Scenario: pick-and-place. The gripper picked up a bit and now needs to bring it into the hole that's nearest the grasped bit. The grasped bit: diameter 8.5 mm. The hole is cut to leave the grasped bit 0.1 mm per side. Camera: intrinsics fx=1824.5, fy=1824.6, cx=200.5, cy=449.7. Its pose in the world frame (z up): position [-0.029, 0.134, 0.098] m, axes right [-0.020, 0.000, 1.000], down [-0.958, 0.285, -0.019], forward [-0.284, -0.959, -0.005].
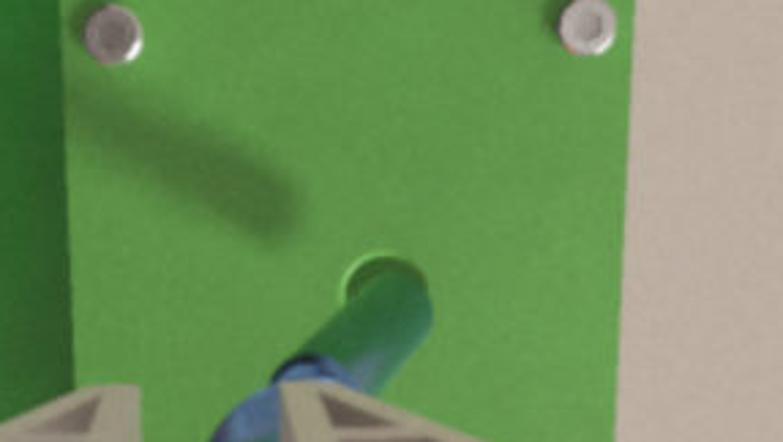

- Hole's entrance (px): [383, 295]
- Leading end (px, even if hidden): [395, 311]
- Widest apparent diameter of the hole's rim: 78 px
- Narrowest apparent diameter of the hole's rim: 75 px
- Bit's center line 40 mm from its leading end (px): [293, 419]
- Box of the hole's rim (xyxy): [345, 257, 422, 333]
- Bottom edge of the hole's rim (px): [382, 333]
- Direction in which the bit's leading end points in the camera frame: [0.32, -0.30, 0.90]

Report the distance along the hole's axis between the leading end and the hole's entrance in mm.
Unclear when looking along the axis: roughly 1 to 23 mm. A side view would settle it.
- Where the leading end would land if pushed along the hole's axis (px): [384, 288]

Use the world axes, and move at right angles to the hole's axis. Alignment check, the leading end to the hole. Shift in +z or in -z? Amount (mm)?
-z, 0.1 mm

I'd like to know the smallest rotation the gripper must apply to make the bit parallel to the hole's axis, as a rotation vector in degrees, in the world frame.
[19, 0, -2]

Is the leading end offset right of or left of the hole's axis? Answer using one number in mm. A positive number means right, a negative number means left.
0.1

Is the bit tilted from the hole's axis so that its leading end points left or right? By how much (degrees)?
Right, 18°

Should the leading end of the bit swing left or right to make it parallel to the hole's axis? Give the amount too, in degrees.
Left, 18°

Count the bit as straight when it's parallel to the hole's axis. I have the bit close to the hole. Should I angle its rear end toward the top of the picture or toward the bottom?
Top

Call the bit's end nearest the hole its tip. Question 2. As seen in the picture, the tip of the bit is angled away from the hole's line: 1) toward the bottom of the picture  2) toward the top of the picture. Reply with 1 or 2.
2

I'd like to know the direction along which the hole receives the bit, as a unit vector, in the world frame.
[0.00, -1.00, 0.00]

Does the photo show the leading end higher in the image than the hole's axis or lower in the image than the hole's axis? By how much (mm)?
Higher, 0.8 mm

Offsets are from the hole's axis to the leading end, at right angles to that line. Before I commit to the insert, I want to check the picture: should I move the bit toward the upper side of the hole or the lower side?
Move it toward the lower side in the picture.

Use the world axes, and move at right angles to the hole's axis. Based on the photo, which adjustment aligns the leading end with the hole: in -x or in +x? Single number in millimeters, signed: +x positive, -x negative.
-0.8
